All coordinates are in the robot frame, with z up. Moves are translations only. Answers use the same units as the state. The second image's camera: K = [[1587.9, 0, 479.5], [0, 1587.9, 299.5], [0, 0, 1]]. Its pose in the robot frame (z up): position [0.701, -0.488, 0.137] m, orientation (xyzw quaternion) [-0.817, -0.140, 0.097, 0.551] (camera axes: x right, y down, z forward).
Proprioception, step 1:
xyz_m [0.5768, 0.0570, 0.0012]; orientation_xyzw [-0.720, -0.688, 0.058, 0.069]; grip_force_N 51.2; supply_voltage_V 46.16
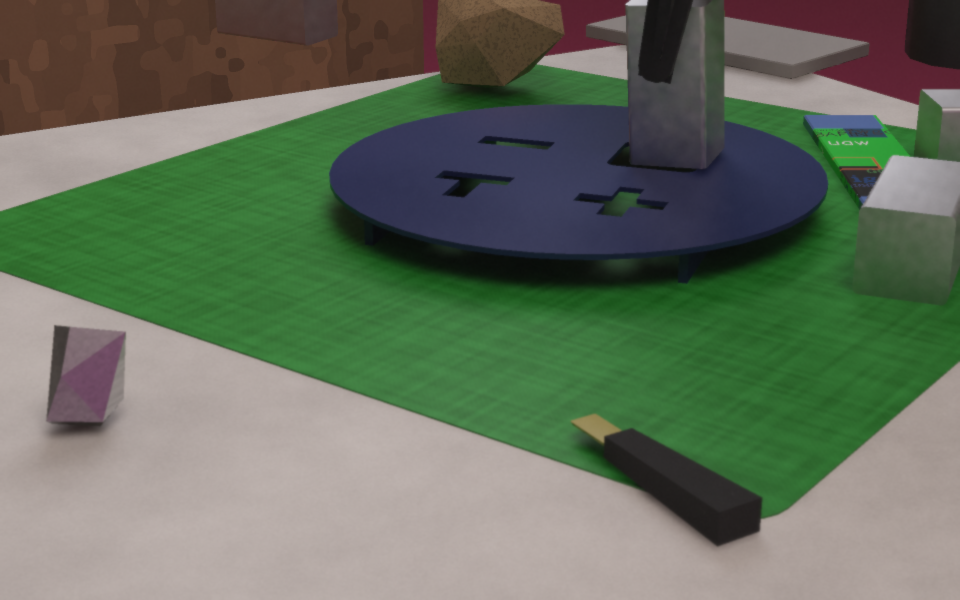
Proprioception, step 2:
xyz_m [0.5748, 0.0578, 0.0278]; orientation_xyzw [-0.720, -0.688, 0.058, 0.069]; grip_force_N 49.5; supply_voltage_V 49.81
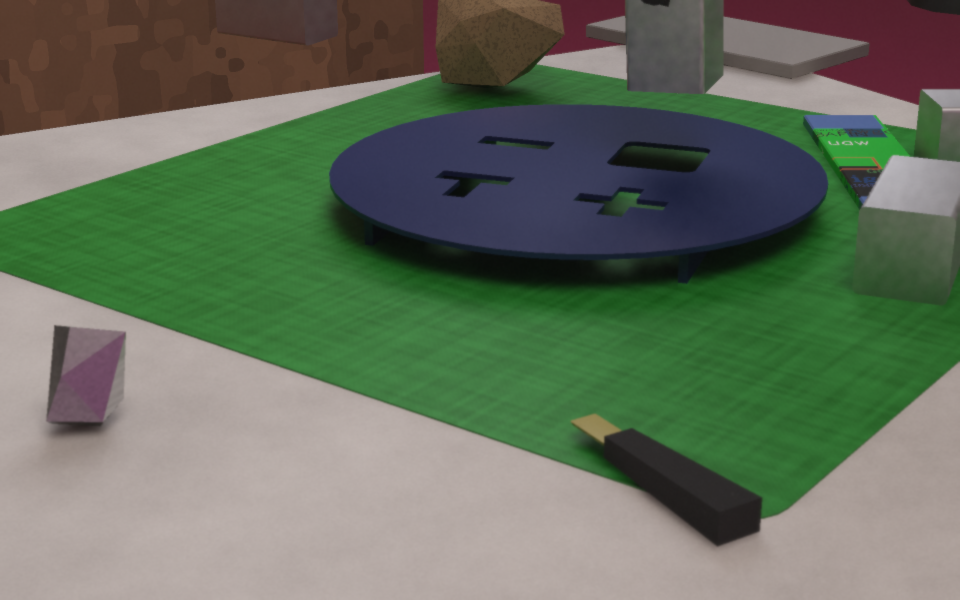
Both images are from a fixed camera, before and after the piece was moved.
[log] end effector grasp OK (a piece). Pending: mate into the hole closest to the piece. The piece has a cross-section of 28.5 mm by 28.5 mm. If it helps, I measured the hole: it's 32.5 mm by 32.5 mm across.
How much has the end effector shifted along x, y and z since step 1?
[-0.0020, 0.0008, 0.0266]

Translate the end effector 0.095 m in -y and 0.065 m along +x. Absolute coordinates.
[0.6398, -0.0372, 0.0278]
